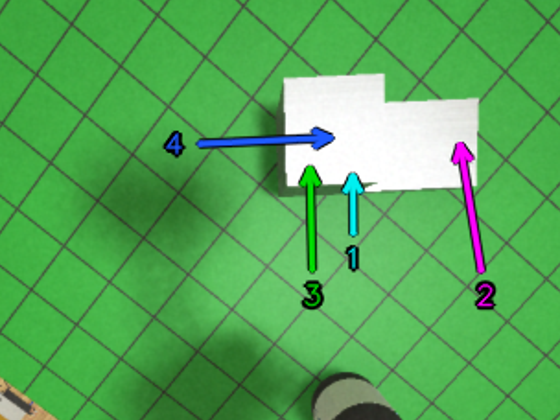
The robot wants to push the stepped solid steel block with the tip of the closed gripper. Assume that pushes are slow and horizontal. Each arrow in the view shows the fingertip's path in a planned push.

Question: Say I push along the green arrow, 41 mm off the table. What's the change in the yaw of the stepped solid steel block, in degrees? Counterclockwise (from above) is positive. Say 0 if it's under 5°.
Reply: -13

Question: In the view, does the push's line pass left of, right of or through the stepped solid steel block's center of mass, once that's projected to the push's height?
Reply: Left of it

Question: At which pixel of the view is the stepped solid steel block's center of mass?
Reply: (350, 145)

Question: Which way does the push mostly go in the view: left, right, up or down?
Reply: up

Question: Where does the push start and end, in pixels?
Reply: From (312, 269) to (309, 169)
